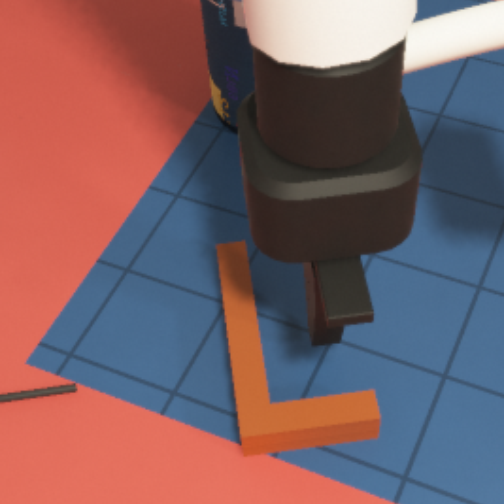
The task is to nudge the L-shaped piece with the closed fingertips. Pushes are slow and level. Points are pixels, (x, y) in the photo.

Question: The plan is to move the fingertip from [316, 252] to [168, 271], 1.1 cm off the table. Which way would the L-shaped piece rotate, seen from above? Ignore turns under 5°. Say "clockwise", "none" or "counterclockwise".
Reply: counterclockwise
